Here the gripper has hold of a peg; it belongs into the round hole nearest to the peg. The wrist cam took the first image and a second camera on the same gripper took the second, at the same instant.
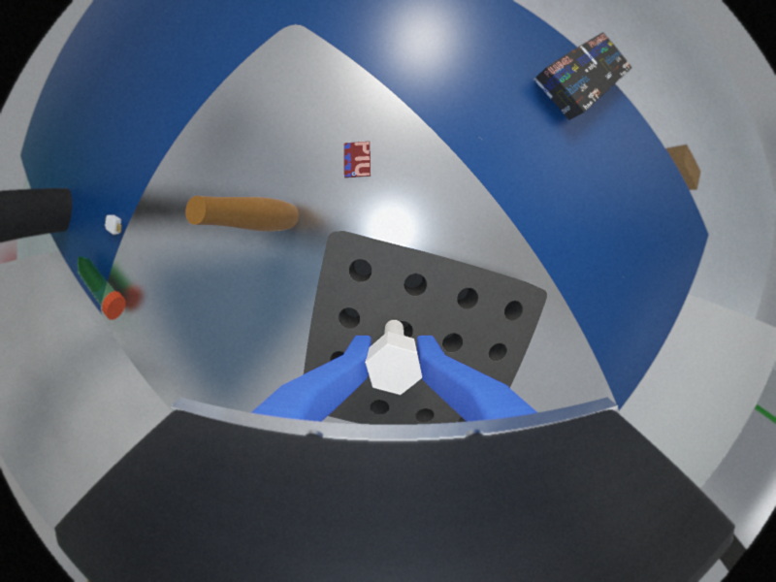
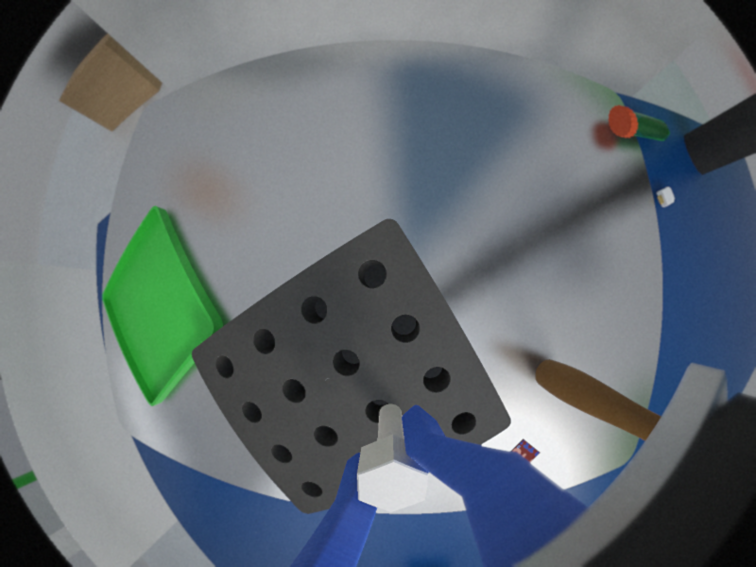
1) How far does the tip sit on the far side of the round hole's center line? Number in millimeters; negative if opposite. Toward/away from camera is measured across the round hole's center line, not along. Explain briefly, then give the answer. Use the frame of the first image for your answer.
The first image: tip at [394, 328], round hole at [402, 331]
The second image: tip at [390, 413], round hole at [378, 411]
Let g be the gap along the axis, d the offset away from the first image's camera, and s the offset to the right in the first image
s ≈ -4.7 mm
In the first image it looks -2.4 mm out along the axis: 0.37 g + 0.93 d + 0.04 s = -2.4
In the second image it looks -0.2 mm out along the axis: 0.44 g - 0.48 d + 0.76 s = -0.2
Solving: g = 3.5 mm, d = -3.8 mm
=> -3.8

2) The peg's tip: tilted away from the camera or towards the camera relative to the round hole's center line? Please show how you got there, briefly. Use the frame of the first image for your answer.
If it were straight, the peg would be seen about 21° from end-on
It's seen about 19° from end-on
Its tail end leans 21 - 19 = 2° towards the camera, so its tip points away from the camera
=> Away
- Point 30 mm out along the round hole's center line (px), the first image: [404, 353]
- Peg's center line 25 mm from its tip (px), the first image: [394, 344]
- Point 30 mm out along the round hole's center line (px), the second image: [373, 443]
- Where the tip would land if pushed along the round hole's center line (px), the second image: [390, 410]
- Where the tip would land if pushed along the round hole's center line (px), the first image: [394, 326]
